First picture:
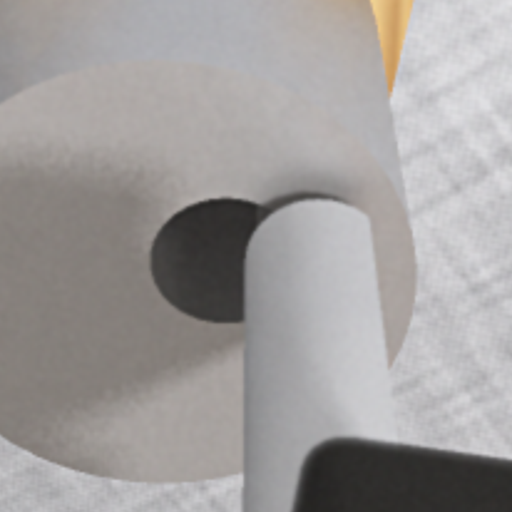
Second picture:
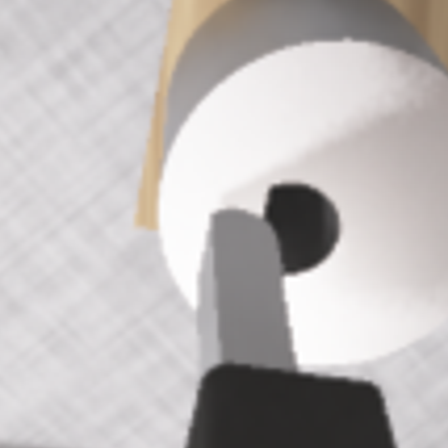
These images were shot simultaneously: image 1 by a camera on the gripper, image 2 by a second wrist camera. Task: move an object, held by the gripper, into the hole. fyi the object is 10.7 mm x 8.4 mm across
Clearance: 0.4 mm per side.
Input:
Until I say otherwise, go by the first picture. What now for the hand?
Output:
Swing the object's tail end 5 degrees farther from the camera, pivoting on its leading end. Move the object 6.9 mm left and 1.2 mm farther from the camera. Then guide it straight in.
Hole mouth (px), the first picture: (225, 261)
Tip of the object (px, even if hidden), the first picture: (316, 260)
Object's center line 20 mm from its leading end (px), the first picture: (327, 411)
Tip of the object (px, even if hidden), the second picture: (229, 248)
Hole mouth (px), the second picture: (290, 229)
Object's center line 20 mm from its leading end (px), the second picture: (239, 349)
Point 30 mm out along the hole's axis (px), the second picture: (316, 361)
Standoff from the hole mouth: 1.9 mm
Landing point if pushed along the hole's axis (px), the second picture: (229, 241)
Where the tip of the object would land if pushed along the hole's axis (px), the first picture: (315, 245)
